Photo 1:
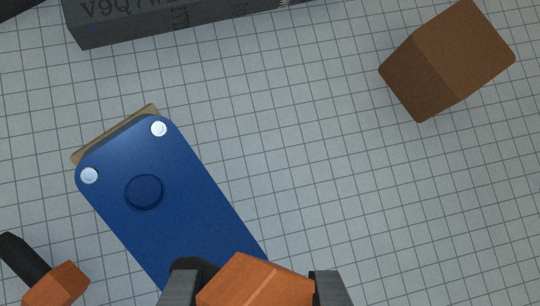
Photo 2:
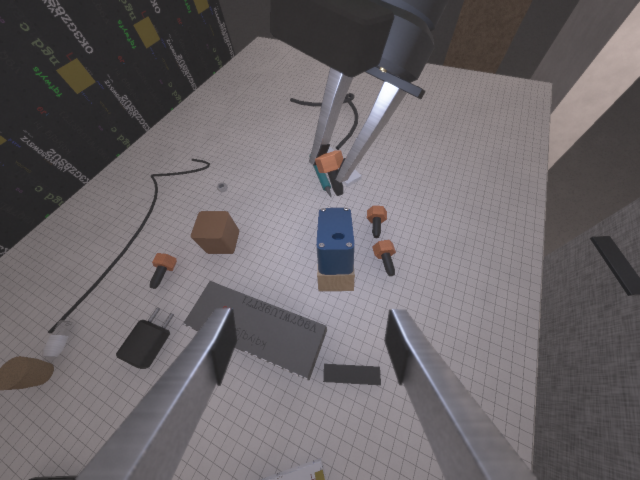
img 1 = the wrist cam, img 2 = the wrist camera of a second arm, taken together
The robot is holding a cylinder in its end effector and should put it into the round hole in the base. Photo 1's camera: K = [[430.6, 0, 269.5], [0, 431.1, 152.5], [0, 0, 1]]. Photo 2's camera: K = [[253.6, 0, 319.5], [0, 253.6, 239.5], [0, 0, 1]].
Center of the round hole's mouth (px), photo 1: x=145, y=193
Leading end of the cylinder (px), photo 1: x=180, y=269
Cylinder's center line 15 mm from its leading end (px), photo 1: x=211, y=288
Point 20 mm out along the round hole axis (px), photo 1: x=150, y=206
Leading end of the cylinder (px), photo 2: x=340, y=194
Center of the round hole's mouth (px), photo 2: x=338, y=235
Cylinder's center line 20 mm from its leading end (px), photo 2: x=333, y=174
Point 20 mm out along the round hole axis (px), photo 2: x=337, y=219
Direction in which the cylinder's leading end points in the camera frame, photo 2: [0.32, 0.85, 0.41]
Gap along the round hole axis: 40.0 mm
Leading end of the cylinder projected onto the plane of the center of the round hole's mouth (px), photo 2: x=340, y=227
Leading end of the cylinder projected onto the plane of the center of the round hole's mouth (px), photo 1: x=163, y=229

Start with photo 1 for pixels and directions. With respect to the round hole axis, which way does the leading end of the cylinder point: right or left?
Left

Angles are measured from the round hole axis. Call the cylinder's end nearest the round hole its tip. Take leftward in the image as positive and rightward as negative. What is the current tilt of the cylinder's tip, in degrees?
20°

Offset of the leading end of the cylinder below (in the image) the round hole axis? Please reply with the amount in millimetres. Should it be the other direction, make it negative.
+13.1

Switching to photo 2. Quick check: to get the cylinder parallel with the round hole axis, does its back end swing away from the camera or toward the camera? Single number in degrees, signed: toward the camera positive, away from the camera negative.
+12

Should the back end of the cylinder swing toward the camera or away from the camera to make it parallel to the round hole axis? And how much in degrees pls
12° toward
